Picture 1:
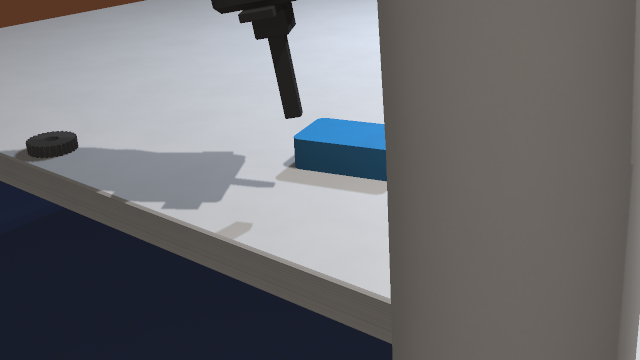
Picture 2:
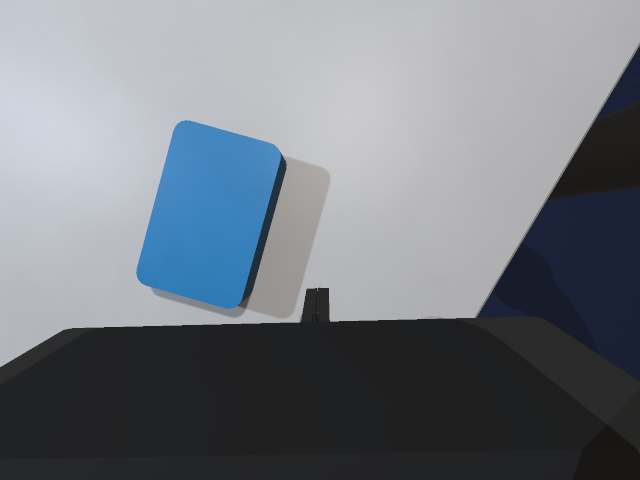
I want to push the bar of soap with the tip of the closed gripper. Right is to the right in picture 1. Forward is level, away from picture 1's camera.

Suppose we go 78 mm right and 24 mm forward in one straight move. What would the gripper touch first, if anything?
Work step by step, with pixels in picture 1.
Path of the gripper's tip: (294, 116) to (398, 103)
Height above the table: 58 mm to 58 mm
Nothing is in the way.
Answer: Nothing
